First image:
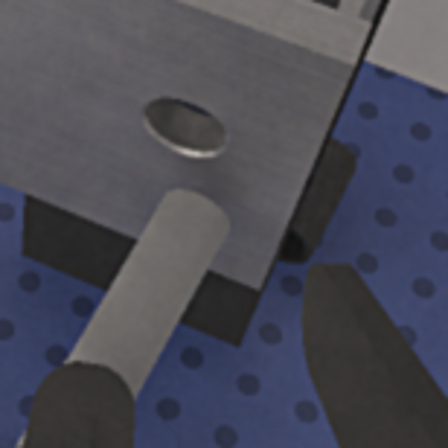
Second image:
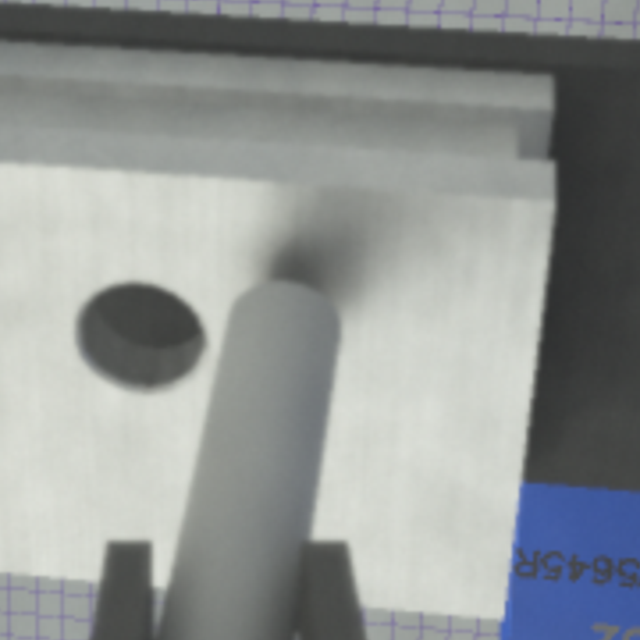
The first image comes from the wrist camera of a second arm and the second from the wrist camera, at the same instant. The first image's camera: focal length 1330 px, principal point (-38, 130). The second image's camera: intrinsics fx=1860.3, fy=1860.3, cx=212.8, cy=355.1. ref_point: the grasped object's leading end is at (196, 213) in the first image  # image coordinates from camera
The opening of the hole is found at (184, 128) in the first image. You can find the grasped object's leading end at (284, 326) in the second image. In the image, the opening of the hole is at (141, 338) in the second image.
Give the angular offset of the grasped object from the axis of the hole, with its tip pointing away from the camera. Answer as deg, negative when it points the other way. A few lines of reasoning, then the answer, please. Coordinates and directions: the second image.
If it were straight, the grasped object would be seen about 35° from end-on
It's seen about 40° from end-on
Its back end leans 40 - 35 = 5° away from the camera, so its tip points toward the camera
So: -5

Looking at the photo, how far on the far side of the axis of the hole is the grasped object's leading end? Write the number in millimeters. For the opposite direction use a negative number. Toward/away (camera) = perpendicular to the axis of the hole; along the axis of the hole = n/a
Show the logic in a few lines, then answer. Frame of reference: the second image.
The second image: tip at (284, 326), hole at (141, 338)
The first image: tip at (196, 213), hole at (184, 128)
Let g be the gap along the axis, d the offset away from the second image's camera, and s the offset to the right in the second image
s ≈ 13.8 mm
In the second image it looks -5.2 mm out along the axis: 0.59 g + 0.8 d - 0.05 s = -5.2
In the first image it looks 11.6 mm out along the axis: 0.84 g - 0.05 d + 0.53 s = 11.6
Solving: g = 4.6 mm, d = -9.0 mm
So: -9.0

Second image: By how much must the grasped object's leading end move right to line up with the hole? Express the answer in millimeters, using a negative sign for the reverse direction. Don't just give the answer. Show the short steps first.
Tip at (284, 326), hole at (141, 338)
Gap along the axis ≈ 4.5 mm
Pushed straight in, it lands at (289, 302)
Its miss has a component of 134.9 px right
Scale that way ≈ 9.74 px/mm
Offset = 134.9 / 9.74 = 13.9 mm
So: -13.9
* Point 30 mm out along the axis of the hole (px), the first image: (109, 288)
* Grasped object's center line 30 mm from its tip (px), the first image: (110, 363)
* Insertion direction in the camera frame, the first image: [0.44, -0.77, 0.47]
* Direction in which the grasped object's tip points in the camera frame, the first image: [0.51, -0.73, 0.45]
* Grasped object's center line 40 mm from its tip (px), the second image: (228, 630)
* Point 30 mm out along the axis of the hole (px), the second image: (85, 525)
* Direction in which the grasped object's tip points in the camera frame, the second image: [0.15, -0.64, 0.75]
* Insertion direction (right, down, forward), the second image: [0.14, -0.57, 0.81]
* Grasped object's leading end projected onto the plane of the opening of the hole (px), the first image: (206, 191)

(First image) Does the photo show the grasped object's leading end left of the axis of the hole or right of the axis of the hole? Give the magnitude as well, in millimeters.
Right, 7.2 mm

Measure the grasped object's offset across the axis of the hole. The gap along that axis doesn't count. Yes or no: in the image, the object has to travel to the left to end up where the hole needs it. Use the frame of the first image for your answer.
Yes
